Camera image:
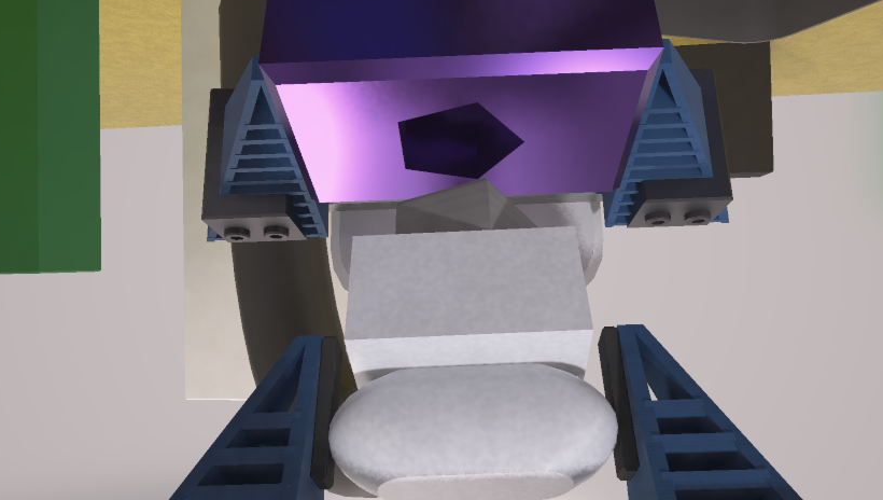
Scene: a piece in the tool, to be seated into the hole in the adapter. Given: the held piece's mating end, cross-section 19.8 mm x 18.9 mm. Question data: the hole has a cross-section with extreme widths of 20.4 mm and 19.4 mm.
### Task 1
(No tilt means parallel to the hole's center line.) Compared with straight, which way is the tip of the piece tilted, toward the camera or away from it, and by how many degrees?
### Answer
Away from the camera, 12°

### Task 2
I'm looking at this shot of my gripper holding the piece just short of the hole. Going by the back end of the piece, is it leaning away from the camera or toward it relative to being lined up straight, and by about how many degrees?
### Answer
Toward the camera, 12°

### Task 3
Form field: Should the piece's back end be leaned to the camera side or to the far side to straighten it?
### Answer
The back end should be leaned 12° to the far side.

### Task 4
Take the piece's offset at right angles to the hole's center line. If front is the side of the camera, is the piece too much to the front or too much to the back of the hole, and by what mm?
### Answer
Too much to the front, 8.0 mm.
